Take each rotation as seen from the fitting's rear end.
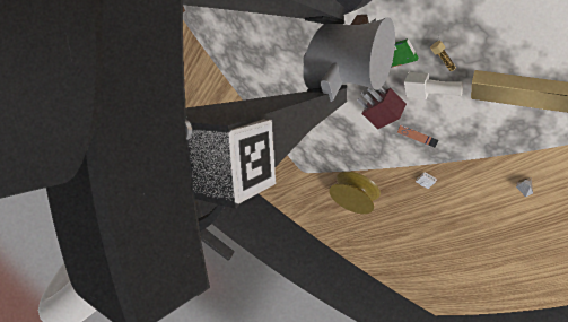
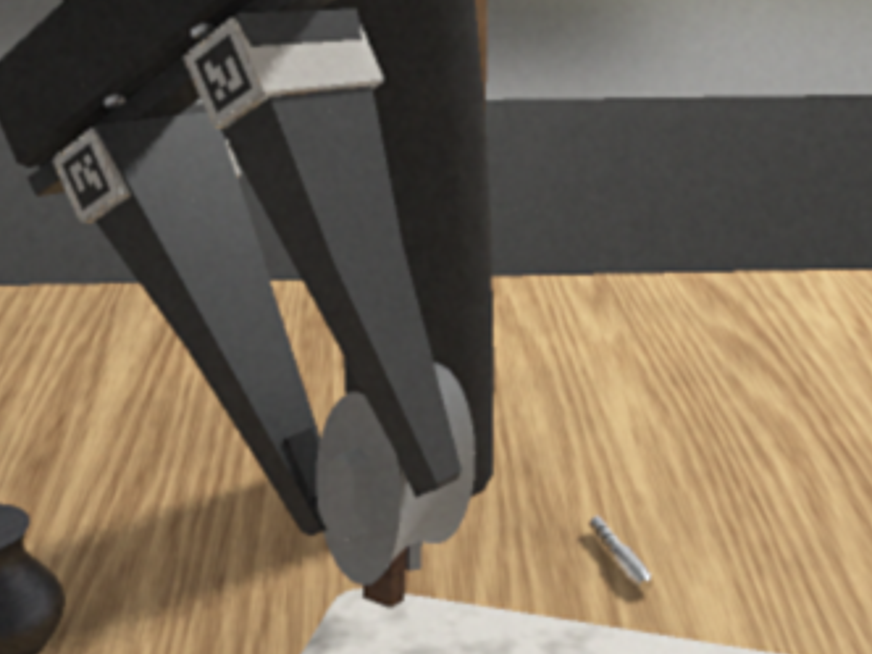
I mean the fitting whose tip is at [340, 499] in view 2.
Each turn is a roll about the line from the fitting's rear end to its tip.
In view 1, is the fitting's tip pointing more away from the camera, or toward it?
Away
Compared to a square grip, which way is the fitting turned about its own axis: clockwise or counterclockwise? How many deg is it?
31 degrees counterclockwise
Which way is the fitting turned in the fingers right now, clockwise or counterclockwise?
Counterclockwise
